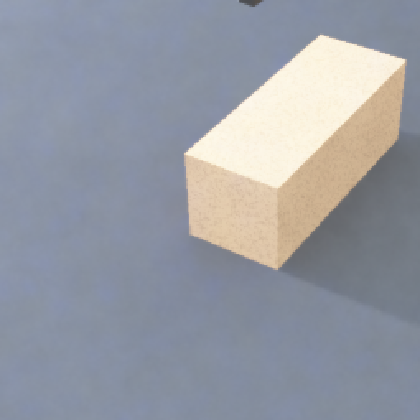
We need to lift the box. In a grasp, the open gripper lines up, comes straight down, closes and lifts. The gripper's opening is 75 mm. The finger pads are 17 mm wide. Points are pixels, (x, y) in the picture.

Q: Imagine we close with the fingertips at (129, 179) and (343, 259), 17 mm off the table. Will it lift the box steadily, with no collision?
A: Yes
